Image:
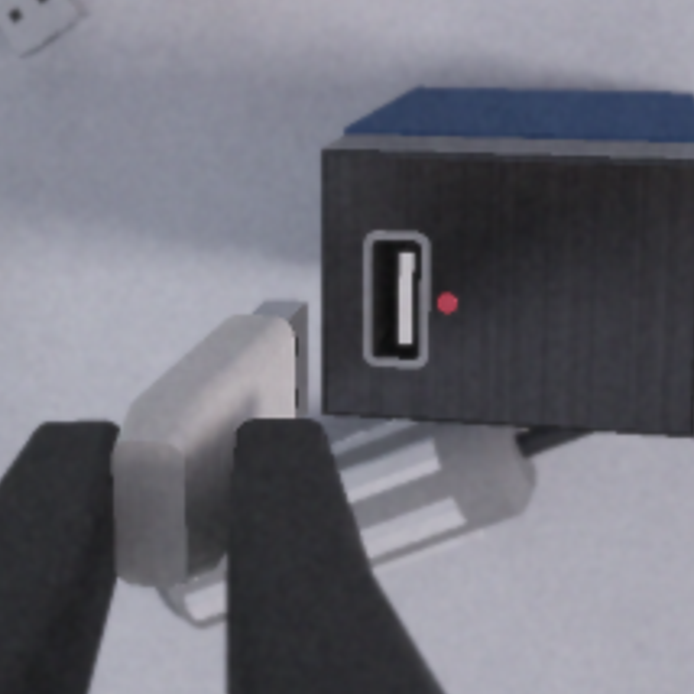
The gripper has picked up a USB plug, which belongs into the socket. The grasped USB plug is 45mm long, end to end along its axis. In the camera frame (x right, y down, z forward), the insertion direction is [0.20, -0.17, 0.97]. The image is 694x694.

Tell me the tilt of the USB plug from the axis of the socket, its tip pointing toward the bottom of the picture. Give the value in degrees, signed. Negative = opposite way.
0

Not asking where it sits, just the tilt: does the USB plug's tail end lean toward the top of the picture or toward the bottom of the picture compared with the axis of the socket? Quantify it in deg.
0°

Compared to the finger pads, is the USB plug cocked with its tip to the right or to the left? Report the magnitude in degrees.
Right, 14°

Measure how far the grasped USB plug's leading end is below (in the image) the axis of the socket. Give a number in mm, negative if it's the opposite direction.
5

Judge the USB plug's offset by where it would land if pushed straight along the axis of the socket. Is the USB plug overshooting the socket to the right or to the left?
left

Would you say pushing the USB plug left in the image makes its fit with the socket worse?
Yes

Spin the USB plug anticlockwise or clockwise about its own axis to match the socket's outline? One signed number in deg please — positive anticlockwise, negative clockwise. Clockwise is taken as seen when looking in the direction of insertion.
0
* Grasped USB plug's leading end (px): (286, 356)
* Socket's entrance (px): (396, 299)
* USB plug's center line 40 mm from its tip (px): (169, 491)
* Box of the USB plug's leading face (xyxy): [265, 298, 308, 414]
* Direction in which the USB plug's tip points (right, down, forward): [0.20, -0.17, 0.97]
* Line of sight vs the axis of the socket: 16°
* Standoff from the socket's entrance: 5 mm
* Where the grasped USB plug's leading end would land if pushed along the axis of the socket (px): (297, 344)
